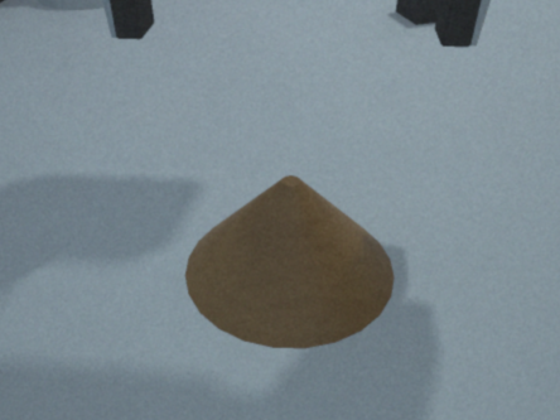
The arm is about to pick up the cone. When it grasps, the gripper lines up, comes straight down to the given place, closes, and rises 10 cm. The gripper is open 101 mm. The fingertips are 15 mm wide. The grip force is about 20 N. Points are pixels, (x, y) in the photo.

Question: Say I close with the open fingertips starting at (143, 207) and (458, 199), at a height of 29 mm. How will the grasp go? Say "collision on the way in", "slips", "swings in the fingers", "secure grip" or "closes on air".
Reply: slips
